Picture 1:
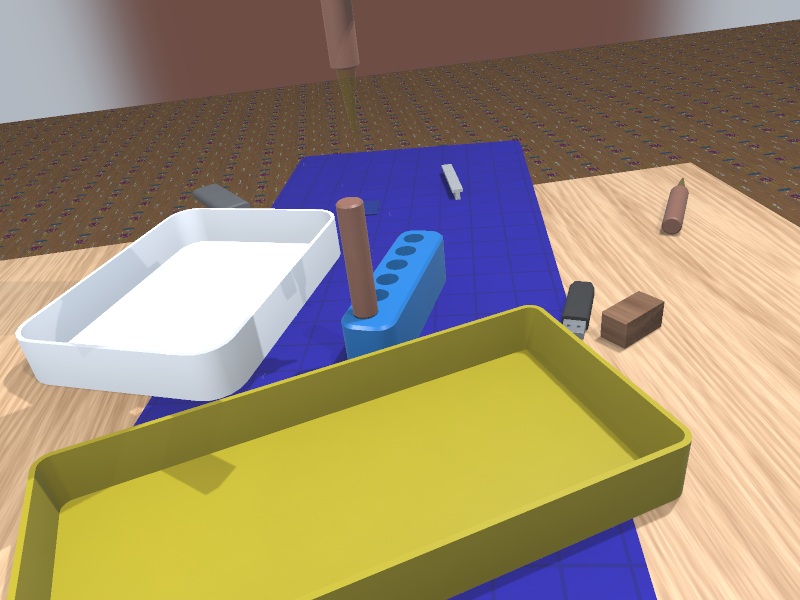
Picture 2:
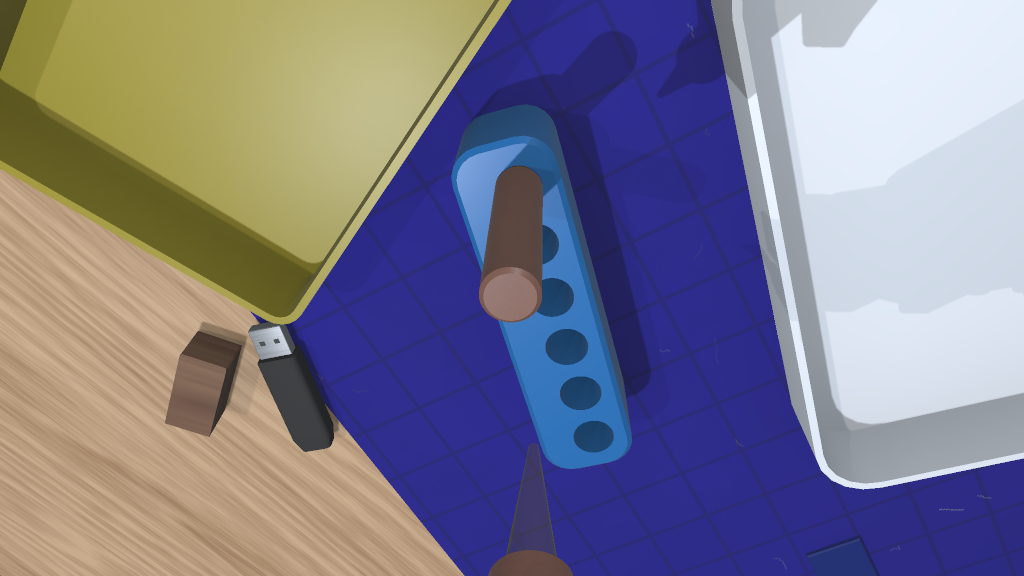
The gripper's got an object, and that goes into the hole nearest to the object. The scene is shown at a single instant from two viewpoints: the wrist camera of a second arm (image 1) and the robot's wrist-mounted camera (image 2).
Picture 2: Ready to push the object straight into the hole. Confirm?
Yes. It's lined up and straight, so slide it straight in.
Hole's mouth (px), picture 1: (377, 295)
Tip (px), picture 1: (354, 135)
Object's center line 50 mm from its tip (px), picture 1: (338, 20)
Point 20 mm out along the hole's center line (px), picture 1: (372, 262)
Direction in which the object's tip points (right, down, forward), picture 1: [0.10, 0.86, 0.51]
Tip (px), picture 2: (533, 446)
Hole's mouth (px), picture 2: (536, 244)
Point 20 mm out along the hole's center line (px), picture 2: (535, 277)
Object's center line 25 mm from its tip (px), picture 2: (531, 548)
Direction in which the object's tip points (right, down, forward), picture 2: [0.04, -0.48, 0.88]
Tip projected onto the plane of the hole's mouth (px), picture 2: (537, 245)
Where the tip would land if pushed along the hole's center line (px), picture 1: (376, 294)
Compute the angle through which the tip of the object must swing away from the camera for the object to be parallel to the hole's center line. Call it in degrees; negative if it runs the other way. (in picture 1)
0
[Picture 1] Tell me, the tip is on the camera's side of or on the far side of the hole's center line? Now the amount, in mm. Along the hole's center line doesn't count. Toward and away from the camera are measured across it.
Far side, 0.5 mm
